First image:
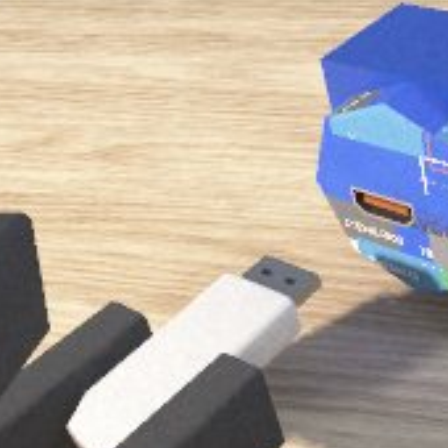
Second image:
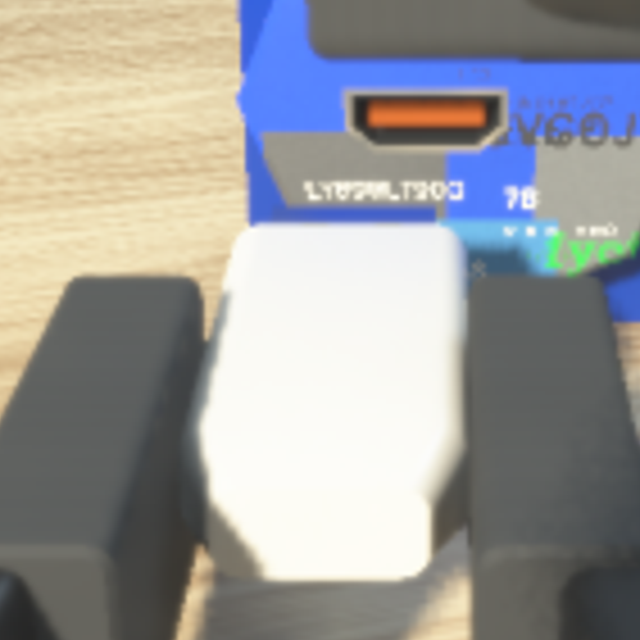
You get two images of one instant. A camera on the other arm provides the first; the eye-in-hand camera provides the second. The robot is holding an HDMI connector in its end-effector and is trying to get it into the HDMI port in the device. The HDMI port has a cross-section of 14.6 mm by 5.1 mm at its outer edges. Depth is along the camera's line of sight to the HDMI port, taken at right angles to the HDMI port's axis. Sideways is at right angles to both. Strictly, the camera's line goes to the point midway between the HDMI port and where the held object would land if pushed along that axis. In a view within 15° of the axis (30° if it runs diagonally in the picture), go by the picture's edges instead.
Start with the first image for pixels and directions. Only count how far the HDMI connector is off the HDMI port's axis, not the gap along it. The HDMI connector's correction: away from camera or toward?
Toward the camera.

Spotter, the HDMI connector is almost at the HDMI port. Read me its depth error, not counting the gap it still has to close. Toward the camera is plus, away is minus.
-6.5 mm
